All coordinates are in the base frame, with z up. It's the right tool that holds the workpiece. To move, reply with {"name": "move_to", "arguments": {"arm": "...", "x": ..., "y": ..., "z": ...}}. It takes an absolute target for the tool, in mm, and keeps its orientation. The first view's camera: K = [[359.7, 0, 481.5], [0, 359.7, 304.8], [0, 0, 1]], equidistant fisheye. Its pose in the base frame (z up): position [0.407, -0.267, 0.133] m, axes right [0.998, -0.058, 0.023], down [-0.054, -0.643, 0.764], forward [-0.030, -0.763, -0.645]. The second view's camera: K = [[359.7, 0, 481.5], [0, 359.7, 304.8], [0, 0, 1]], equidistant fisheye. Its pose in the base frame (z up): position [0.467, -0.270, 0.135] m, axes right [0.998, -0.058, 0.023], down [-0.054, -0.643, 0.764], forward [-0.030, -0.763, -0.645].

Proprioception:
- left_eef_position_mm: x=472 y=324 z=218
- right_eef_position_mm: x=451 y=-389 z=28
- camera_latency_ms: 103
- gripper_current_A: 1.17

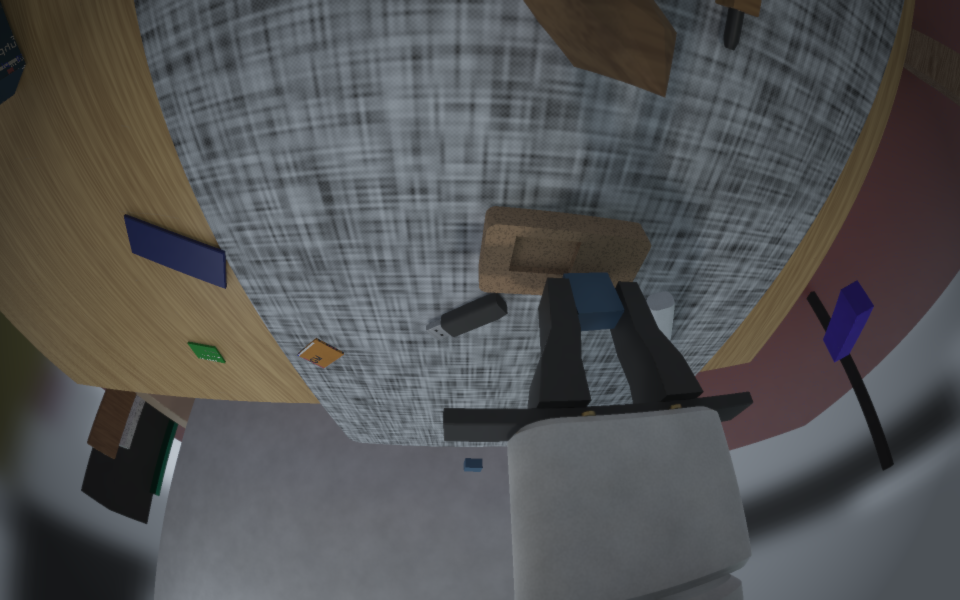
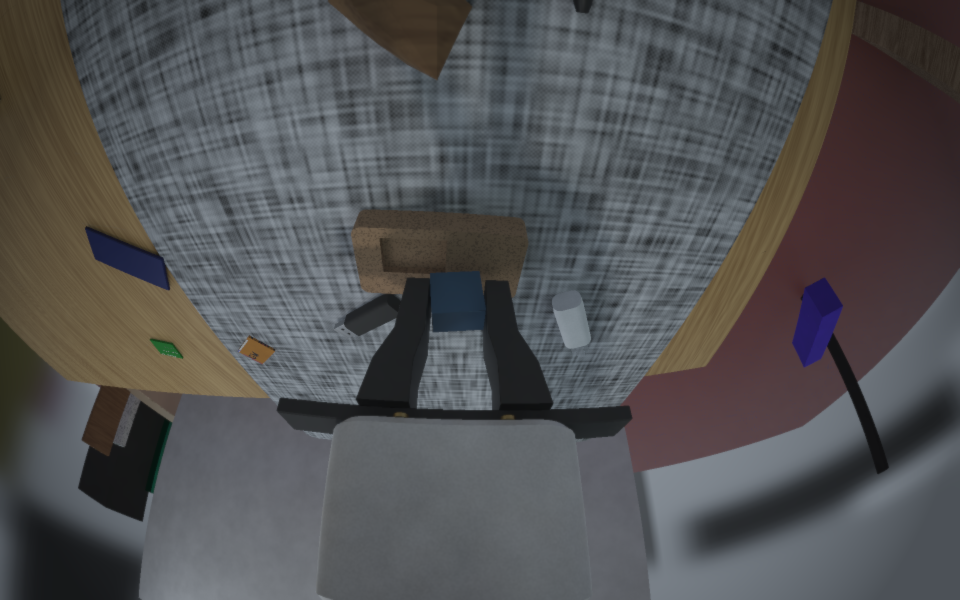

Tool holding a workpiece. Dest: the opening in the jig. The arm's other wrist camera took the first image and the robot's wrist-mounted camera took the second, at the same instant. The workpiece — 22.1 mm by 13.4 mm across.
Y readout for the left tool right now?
324
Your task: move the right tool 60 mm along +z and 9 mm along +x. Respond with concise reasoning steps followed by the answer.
Now at x=451 y=-389 z=28
Move by x=9 y=0 z=60
x: 451 + 9 = 460
y: -389 + 0 = -389
z: 28 + 60 = 88
So: {"name": "move_to", "arguments": {"arm": "right", "x": 460, "y": -389, "z": 88}}
